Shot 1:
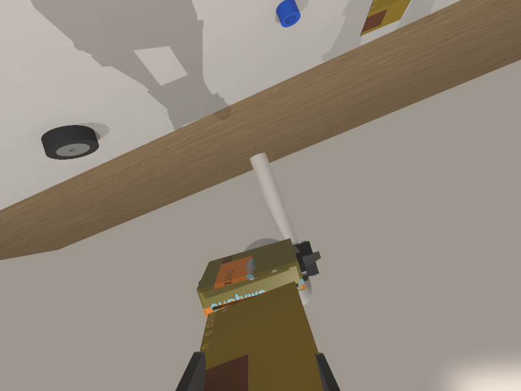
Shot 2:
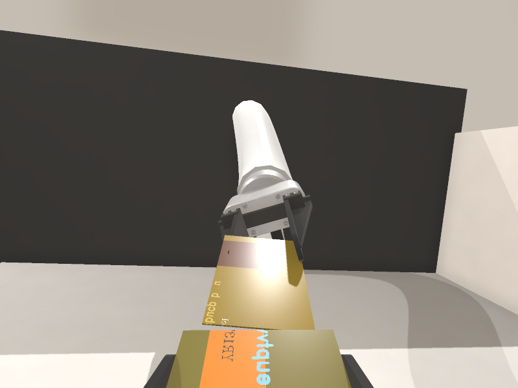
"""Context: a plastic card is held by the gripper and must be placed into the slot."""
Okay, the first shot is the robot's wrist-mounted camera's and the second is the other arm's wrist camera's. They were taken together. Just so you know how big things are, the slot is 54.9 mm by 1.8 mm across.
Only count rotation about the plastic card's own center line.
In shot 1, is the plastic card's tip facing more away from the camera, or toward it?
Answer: away

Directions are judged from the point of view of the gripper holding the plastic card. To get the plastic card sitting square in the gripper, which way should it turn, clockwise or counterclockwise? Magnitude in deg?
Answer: 21.8° clockwise
